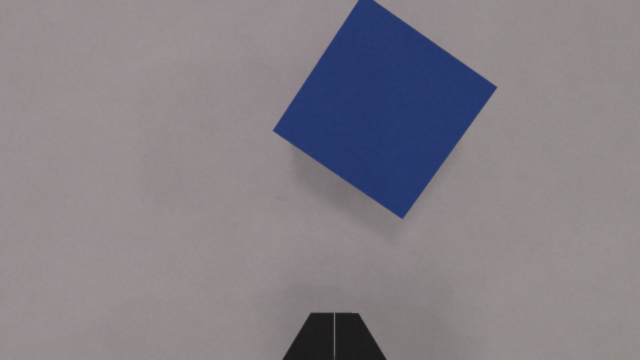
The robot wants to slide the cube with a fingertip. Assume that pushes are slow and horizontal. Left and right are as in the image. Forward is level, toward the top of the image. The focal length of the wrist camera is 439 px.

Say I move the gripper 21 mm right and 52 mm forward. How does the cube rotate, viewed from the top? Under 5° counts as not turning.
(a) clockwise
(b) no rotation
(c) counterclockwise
c
